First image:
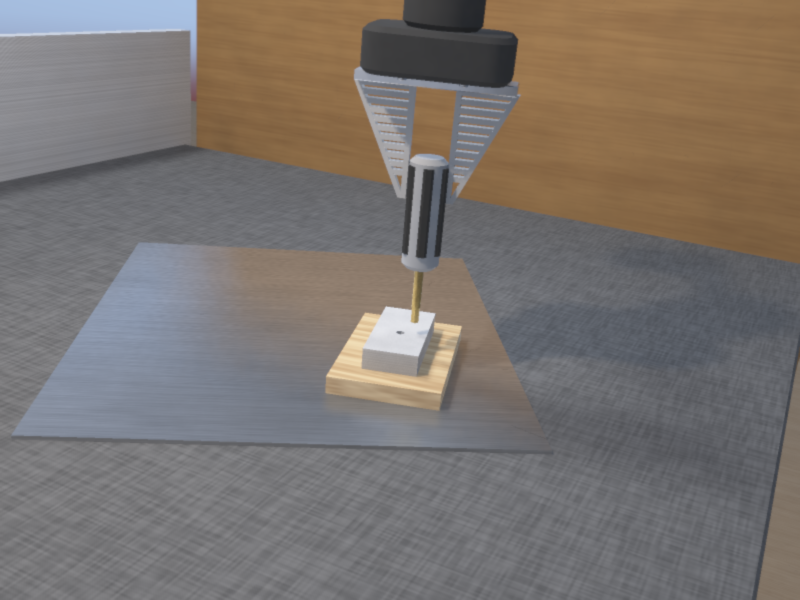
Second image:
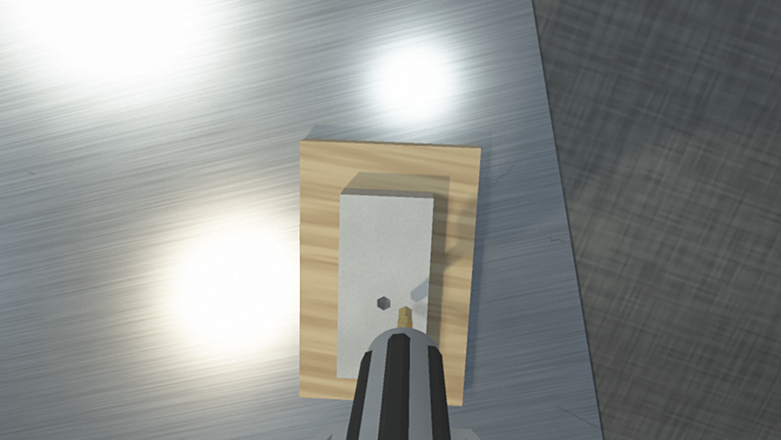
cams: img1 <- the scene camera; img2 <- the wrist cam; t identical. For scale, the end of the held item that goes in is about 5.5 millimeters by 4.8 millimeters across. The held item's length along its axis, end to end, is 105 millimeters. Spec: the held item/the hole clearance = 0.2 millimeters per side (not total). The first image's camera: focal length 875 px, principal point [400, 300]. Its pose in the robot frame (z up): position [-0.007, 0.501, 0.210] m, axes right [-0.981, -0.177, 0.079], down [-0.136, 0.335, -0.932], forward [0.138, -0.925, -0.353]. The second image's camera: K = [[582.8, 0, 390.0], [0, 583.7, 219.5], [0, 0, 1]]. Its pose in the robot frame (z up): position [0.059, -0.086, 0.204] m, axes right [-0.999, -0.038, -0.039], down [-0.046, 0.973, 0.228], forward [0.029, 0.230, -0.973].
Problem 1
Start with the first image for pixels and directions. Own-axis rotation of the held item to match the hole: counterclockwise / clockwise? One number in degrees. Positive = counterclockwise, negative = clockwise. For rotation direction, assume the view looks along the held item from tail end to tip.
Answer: -1
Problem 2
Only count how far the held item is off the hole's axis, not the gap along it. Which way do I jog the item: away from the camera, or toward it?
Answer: away
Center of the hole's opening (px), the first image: [400, 332]
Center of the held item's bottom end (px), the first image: [414, 321]
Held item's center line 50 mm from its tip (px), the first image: [421, 246]
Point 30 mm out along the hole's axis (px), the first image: [404, 288]
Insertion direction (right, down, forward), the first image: [-0.08, 0.93, 0.35]
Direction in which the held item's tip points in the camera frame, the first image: [-0.08, 0.93, 0.35]
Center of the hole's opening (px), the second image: [383, 303]
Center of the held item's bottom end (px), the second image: [405, 312]
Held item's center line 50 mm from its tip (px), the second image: [402, 380]
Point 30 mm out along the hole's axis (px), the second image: [379, 336]
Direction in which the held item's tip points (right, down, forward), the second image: [0.04, -0.23, 0.97]
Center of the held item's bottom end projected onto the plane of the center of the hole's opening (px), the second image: [405, 303]
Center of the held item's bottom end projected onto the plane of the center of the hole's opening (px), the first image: [413, 334]
